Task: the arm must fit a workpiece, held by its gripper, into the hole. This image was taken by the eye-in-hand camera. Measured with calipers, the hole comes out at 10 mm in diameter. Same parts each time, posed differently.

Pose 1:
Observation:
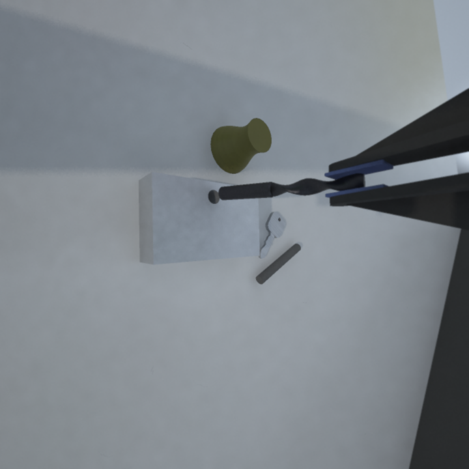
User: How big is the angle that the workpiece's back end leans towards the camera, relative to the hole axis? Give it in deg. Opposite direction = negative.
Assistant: -13
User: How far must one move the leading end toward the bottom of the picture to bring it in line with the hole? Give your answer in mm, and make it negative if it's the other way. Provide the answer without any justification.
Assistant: 0.8
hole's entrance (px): (214, 196)
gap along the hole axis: 6.3 mm

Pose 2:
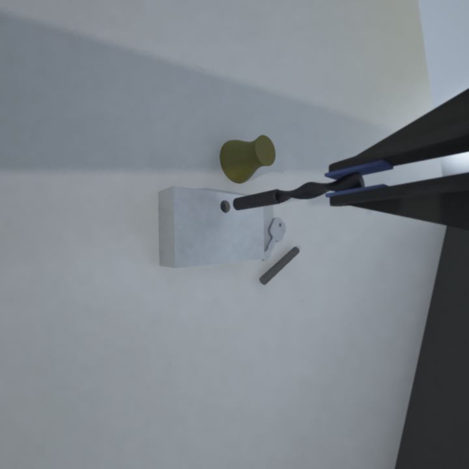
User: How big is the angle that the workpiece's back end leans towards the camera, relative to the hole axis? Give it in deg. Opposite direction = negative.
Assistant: 0
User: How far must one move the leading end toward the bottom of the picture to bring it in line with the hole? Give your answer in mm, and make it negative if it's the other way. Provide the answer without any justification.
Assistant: 0.0
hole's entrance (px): (225, 206)
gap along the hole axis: 13.3 mm

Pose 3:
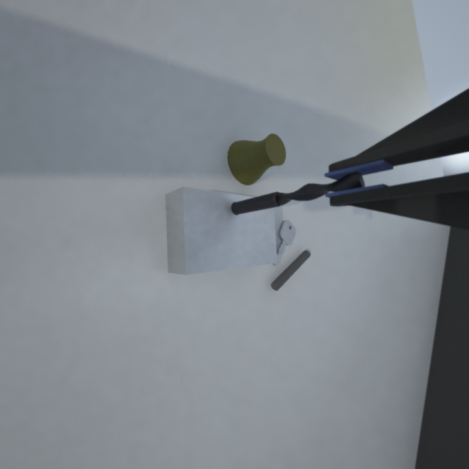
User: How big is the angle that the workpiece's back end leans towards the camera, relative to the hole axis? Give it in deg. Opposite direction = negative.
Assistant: 0
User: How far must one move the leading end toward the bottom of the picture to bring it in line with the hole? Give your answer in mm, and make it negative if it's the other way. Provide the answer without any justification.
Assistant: -0.1
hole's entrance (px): (236, 208)
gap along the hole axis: 0.5 mm

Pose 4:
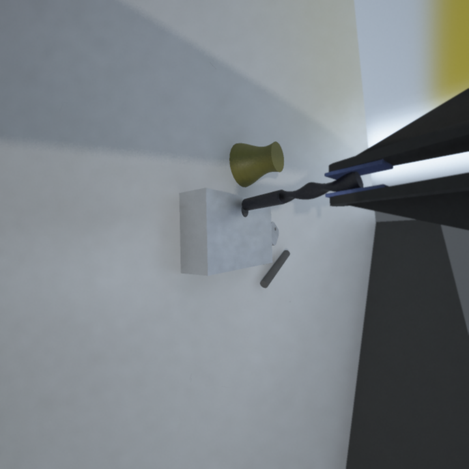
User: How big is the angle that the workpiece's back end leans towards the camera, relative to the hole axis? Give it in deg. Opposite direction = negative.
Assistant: 20
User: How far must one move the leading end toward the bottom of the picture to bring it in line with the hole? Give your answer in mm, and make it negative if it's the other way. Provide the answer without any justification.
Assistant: 4.4
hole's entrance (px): (244, 210)
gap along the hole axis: 1.4 mm

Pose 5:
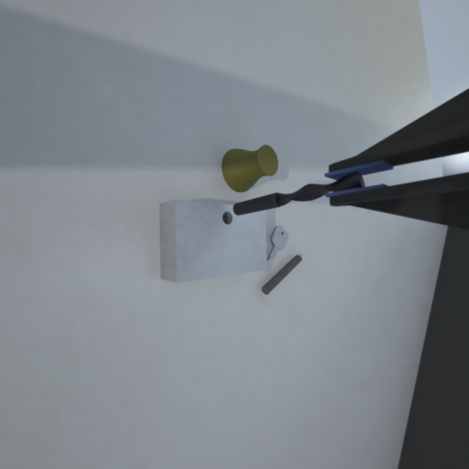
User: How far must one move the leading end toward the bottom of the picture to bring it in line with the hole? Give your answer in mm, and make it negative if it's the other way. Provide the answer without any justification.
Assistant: 5.4
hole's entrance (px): (227, 218)
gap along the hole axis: 10.3 mm

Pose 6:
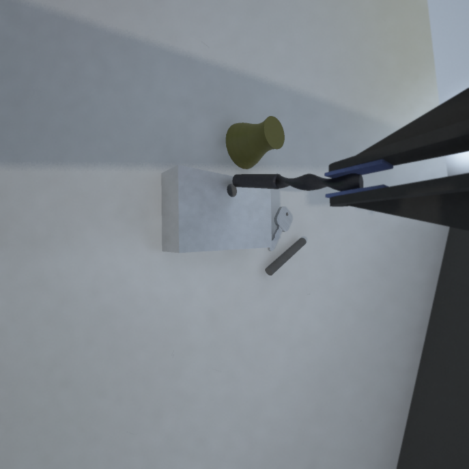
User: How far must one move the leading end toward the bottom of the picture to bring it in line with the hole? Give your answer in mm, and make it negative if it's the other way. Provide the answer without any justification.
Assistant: 6.0
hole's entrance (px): (232, 190)
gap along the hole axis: 3.6 mm

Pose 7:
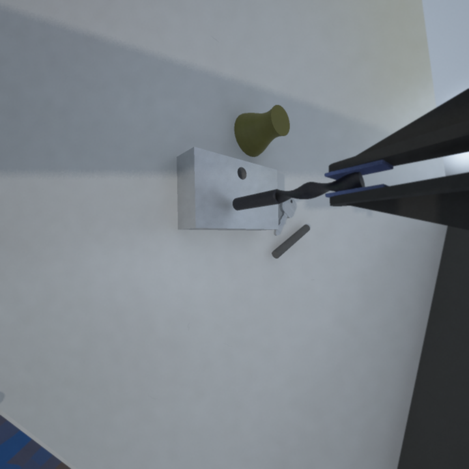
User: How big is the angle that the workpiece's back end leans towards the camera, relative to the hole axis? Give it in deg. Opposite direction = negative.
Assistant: 0
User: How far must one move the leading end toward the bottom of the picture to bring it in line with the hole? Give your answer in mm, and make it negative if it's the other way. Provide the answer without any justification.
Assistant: -21.5
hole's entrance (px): (242, 173)
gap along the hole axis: 5.5 mm

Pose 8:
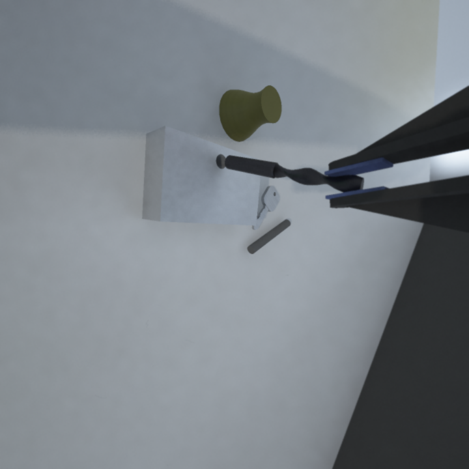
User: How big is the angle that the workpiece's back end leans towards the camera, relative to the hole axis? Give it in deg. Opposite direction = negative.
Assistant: -2
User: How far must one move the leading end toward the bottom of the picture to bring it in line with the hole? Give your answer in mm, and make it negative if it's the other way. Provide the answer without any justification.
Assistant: -1.0
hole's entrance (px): (221, 161)
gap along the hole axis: 5.4 mm
